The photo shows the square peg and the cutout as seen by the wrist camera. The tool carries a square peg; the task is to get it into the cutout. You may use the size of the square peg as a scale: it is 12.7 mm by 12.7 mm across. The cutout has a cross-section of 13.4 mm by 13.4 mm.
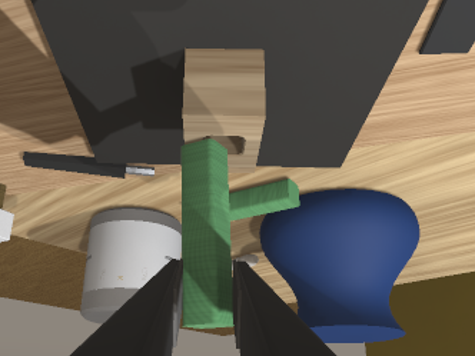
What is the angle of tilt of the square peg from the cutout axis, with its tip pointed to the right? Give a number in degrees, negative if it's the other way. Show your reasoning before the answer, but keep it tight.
Tip at x=204, y=148
50 mm back along its center line: x=207, y=296
If it were straight, that would be at x=200, y=294
The difference has a component of 7.2 px to the right
At about 3.26 px/mm, that's 7.2 / 3.26 = 2.2 mm
Its rear end leans asin(2.2 / 50) = 3° that way, so its tip points to the left
Final answer: -3
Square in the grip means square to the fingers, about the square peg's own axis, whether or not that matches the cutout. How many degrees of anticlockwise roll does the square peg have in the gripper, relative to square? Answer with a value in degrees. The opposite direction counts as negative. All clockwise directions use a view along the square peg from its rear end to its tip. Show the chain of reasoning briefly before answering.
Across its tip, its midline runs from x=188, y=152 to x=220, y=144
Square in the fingers, that would run from x=185, y=149 to x=223, y=148
So it's rolled about 29° anticlockwise
Final answer: 29
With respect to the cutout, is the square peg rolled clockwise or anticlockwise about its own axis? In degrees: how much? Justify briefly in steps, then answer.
Across its tip, its midline runs from x=188, y=152 to x=220, y=144
Matched to the cutout, that would run from x=185, y=149 to x=223, y=148
So it's rolled about 29° anticlockwise
Final answer: Anticlockwise, 29°
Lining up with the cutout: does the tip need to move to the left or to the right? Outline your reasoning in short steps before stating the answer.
Tip at x=204, y=148, cutout at x=223, y=146
Gap along the axis ≈ 0.7 mm
Pushed straight in, it lands at x=204, y=146
Its miss has a component of 19.1 px to the left
Scale that way ≈ 2.93 px/mm
Offset = 19.1 / 2.93 = 6.5 mm
Final answer: Right
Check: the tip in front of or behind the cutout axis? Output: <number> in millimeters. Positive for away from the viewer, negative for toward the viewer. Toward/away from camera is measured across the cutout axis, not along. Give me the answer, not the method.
0.7
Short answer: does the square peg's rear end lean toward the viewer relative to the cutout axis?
No
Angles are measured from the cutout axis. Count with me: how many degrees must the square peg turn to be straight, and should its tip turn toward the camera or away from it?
5 degrees, away from the camera.
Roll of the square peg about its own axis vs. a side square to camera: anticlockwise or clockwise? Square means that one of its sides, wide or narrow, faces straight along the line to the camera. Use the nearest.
Anticlockwise
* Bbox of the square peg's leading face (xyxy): [178, 137, 229, 158]
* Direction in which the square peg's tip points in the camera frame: [-0.02, -0.94, 0.33]
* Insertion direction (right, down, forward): [0.02, -0.92, 0.40]
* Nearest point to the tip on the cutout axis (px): x=223, y=148
